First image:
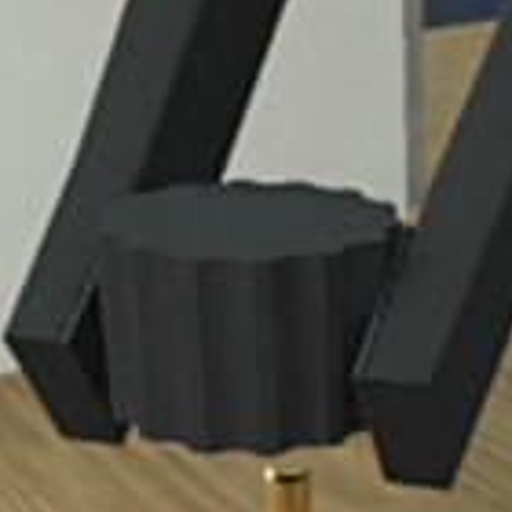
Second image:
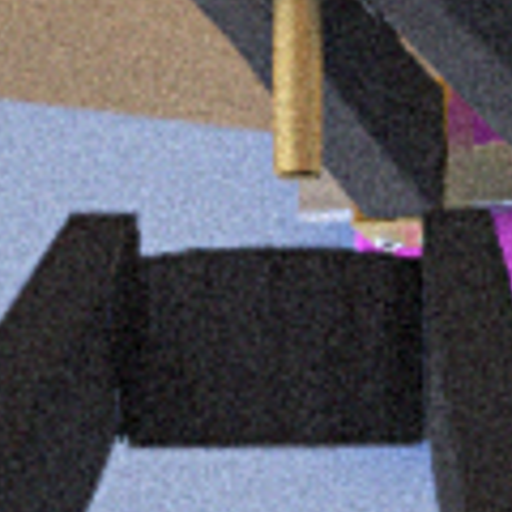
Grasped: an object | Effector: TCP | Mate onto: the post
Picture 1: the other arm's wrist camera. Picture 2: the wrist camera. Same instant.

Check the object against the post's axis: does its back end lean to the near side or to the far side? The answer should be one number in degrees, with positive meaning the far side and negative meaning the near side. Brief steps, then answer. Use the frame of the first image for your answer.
If it were straight, the object would be seen about 67° from end-on
It's seen about 69° from end-on
Its back end leans 69 - 67 = 2° to the far side, so its leading end points to the near side
Answer: +2
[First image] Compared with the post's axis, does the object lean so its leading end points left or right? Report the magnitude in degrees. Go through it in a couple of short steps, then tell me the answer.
Leading end at [258, 399]
20 mm back along its center line: [249, 227]
If it were straight, that would be at [247, 229]
The difference has a component of 2.9 px right
At about 9.07 px/mm, that's 2.9 / 9.07 = 0.3 mm
Its back end leans asin(0.3 / 20) = 1° that way, so its leading end points left
Answer: Left, 1°
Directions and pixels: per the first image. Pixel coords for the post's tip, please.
[289, 468]
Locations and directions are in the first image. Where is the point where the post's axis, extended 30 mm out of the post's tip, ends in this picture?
[275, 221]
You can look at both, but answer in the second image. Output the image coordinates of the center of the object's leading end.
[276, 263]
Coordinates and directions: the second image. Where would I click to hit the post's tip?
[297, 179]
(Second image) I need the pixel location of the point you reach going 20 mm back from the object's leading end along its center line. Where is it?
[277, 437]
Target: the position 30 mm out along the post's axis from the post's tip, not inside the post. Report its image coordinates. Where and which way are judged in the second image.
[298, 441]
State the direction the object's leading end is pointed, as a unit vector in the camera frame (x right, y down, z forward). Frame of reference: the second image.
[-0.01, -0.99, 0.11]
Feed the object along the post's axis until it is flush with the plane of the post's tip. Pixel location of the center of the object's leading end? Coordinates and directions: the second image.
[276, 182]
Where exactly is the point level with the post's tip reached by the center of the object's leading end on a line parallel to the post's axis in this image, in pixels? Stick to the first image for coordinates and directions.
[263, 472]
